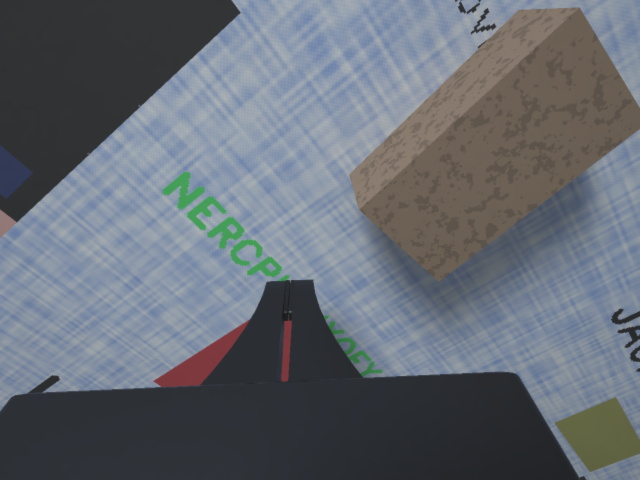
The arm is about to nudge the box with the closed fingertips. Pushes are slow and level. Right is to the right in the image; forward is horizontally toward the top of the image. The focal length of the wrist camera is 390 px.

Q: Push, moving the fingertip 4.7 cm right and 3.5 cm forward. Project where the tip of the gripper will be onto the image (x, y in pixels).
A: (428, 193)

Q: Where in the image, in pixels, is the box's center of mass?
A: (476, 152)

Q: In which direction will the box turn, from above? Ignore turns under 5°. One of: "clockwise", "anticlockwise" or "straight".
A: straight
